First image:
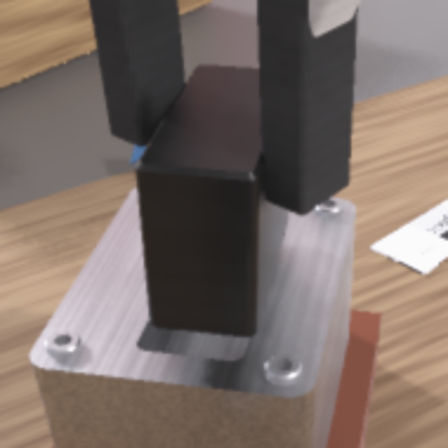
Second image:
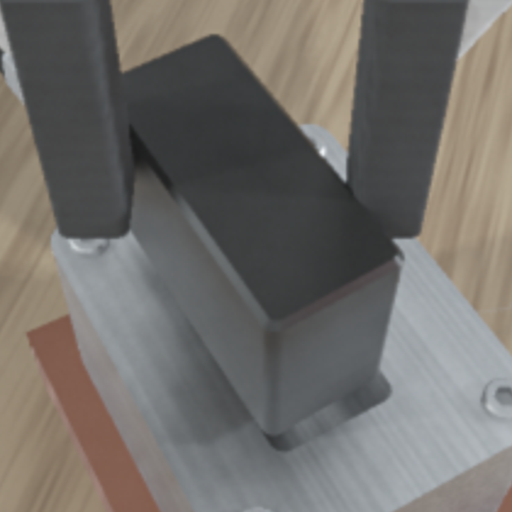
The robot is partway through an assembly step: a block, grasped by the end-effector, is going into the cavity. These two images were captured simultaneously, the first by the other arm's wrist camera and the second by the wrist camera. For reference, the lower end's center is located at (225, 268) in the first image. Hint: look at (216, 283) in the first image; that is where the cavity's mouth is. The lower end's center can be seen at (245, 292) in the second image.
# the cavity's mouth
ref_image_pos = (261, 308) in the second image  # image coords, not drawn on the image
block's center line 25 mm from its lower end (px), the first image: (223, 135)
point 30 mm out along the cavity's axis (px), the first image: (205, 130)
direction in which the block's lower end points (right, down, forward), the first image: [-0.01, 0.75, 0.66]
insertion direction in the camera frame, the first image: [0.03, 0.73, 0.68]
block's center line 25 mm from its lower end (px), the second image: (242, 183)
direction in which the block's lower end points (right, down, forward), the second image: [0.00, 0.54, 0.84]
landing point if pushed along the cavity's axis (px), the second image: (245, 309)
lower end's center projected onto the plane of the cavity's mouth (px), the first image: (226, 288)

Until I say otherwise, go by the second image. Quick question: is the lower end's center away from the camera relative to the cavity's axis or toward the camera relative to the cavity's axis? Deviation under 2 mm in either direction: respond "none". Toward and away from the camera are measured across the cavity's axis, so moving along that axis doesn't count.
none

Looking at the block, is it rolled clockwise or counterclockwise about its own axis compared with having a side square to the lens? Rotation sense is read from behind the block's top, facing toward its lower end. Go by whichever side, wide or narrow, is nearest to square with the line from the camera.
counterclockwise

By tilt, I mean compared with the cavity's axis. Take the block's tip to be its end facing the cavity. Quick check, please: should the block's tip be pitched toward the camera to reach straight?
Yes

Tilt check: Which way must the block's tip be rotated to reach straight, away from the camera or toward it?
The tip must be rotated 3° toward the camera.

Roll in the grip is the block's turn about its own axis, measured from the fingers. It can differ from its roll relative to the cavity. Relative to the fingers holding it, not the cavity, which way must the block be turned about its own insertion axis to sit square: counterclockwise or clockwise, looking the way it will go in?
Clockwise

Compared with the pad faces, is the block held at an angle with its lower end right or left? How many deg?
0 degrees

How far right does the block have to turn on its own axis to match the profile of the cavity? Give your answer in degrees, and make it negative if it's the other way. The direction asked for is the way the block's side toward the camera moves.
-2

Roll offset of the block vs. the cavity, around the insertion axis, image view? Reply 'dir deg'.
ccw 2

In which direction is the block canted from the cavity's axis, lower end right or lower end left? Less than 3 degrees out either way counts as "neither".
neither
